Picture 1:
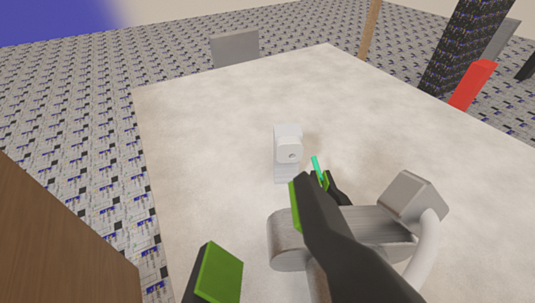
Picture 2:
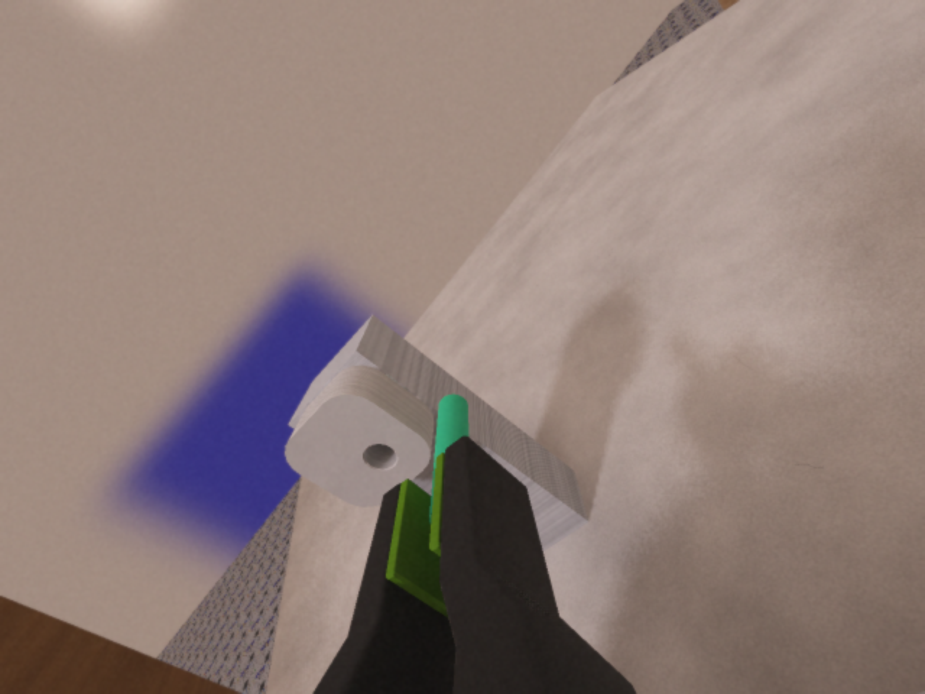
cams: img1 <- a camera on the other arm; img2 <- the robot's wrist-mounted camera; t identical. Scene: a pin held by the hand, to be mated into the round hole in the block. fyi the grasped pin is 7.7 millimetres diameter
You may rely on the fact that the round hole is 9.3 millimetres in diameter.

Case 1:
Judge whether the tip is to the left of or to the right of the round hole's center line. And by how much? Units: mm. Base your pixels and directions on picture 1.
Right, 27.0 mm
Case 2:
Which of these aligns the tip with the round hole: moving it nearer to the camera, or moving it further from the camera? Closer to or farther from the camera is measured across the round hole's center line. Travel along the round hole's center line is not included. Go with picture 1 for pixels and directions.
Nearer
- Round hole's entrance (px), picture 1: [292, 156]
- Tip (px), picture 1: [313, 157]
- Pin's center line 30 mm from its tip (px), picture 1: [318, 175]
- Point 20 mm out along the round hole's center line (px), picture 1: [294, 167]
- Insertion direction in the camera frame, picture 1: [-0.06, -0.70, 0.71]
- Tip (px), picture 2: [453, 406]
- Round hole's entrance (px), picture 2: [380, 457]
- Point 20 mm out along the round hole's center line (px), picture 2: [366, 513]
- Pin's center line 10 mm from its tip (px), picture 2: [452, 430]
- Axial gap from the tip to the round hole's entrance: 1.9 mm
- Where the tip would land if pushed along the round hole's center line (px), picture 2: [453, 402]
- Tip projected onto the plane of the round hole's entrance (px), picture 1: [313, 156]
